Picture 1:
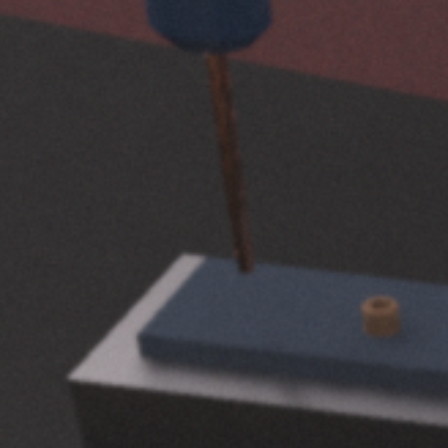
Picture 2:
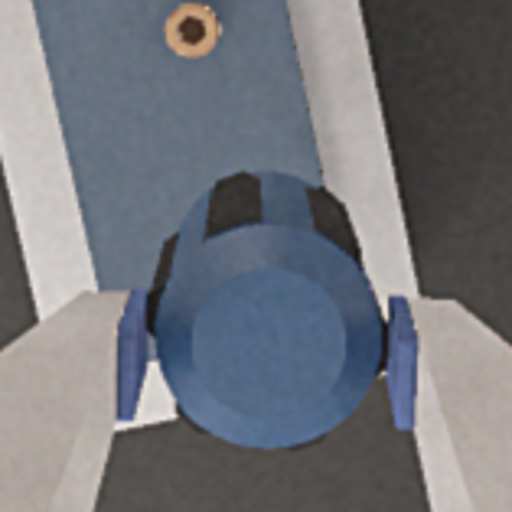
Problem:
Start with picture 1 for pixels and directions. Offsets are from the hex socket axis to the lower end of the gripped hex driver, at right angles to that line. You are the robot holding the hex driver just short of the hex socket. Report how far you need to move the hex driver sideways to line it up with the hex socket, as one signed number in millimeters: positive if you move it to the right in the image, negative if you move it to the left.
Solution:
+22.0 mm
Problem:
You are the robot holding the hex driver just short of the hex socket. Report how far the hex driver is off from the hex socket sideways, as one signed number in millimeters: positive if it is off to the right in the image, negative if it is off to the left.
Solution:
-22.0 mm
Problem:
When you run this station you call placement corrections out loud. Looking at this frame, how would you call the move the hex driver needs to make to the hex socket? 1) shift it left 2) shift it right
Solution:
2
